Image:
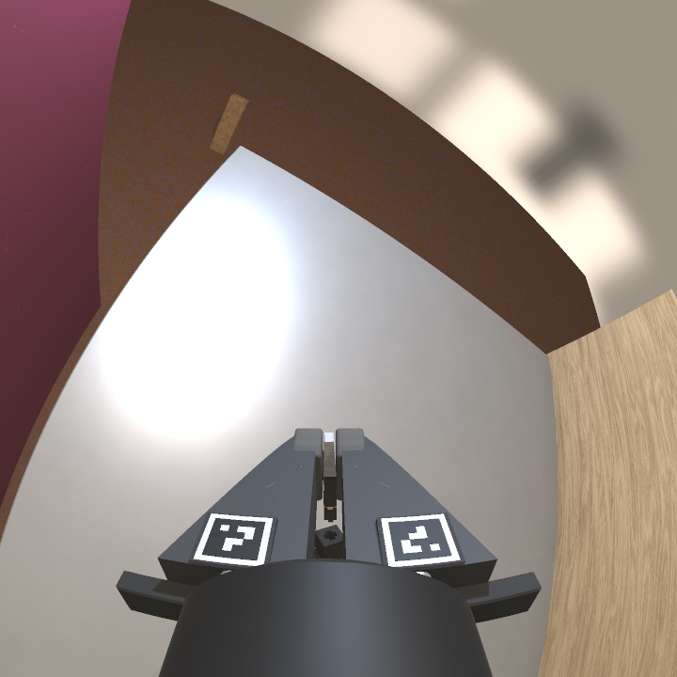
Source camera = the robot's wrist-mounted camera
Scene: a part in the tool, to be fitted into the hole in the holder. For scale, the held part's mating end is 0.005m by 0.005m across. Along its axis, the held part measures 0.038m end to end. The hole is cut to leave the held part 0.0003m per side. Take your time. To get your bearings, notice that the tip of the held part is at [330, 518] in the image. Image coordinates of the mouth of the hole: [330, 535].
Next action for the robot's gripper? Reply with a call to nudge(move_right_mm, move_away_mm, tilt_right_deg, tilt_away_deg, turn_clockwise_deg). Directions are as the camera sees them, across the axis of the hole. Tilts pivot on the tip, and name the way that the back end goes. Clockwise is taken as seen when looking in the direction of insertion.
nudge(-0.2, 4.2, 0, 0, -22)

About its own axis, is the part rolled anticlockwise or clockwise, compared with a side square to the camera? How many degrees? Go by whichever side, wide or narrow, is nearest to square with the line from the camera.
Hard to tell from this view: probably between 21 degrees clockwise and 9 degrees anticlockwise. I'd look again from closer, or from another side.

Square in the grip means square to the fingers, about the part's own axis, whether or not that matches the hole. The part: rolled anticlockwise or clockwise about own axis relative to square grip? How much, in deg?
Hard to tell from this view: probably between 13 degrees clockwise and 16 degrees anticlockwise. I'd look again from closer, or from another side.
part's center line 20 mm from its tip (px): [329, 479]
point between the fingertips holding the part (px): [329, 450]
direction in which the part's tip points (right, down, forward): [0.00, 0.96, 0.26]
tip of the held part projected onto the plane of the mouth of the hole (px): [330, 542]
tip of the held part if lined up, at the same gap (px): [329, 511]
